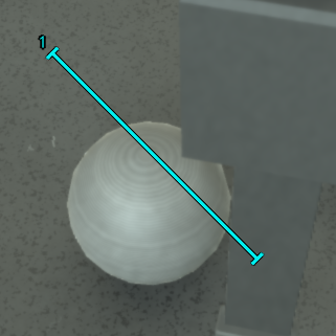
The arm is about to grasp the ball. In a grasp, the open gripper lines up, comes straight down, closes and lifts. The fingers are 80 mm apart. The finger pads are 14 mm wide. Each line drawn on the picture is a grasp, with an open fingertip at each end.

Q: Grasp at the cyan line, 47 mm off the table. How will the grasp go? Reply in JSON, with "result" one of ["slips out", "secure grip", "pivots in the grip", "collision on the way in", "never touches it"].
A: {"result": "never touches it"}
